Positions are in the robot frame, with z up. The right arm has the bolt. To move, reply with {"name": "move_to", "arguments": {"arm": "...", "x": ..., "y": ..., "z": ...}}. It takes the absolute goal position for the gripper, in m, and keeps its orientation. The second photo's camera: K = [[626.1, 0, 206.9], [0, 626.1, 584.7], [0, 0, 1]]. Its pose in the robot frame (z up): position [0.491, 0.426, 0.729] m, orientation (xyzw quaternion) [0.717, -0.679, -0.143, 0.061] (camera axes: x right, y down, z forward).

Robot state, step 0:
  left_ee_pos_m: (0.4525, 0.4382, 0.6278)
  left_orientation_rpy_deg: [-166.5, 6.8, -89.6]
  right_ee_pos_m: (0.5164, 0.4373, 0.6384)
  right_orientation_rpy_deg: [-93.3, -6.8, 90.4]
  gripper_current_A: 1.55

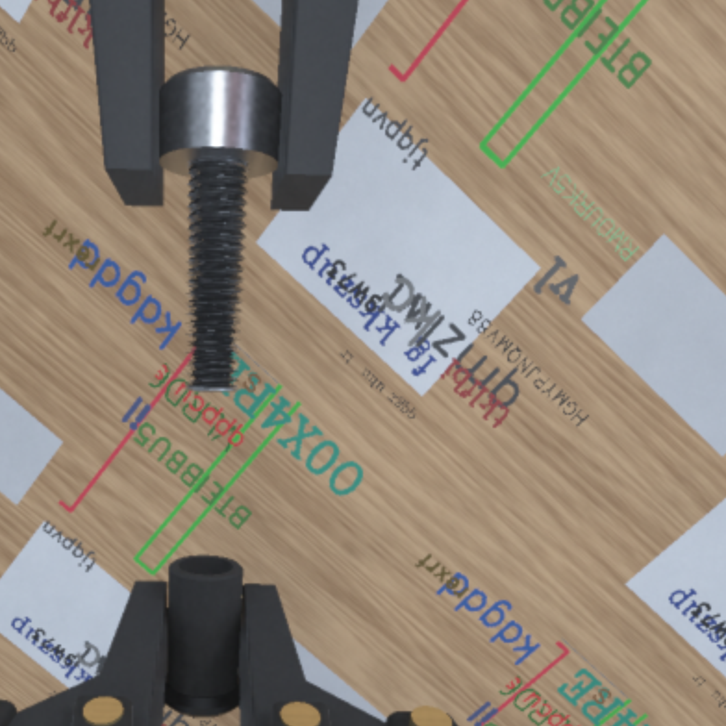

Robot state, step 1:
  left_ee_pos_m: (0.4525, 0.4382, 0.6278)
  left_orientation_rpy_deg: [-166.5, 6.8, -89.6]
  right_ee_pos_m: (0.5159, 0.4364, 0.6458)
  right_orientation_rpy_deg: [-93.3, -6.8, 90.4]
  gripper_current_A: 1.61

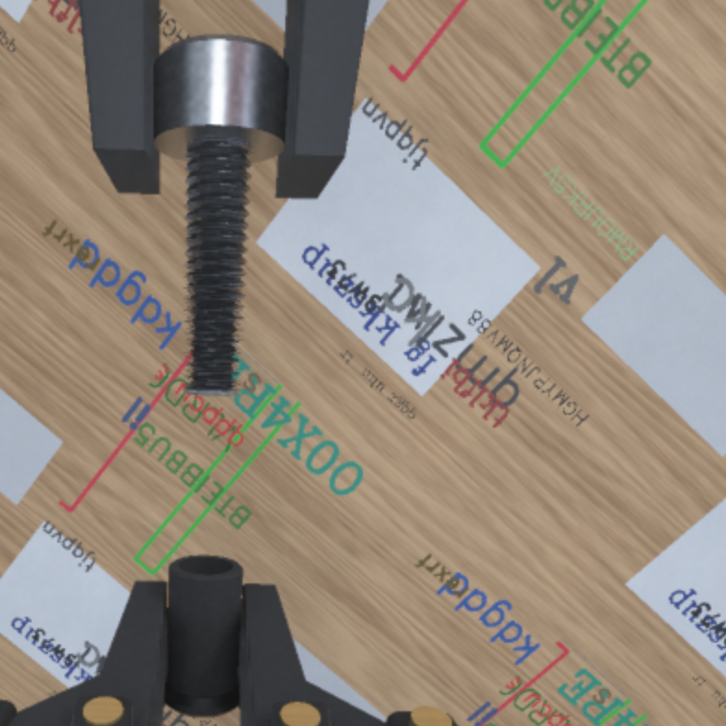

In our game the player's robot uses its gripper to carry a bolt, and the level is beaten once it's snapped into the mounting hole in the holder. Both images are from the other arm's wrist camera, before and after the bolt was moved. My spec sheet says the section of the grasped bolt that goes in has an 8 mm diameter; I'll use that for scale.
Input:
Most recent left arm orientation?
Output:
[-166.5, 6.8, -89.6]
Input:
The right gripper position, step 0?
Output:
(0.5164, 0.4373, 0.6384)
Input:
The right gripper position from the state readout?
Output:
(0.5159, 0.4364, 0.6458)
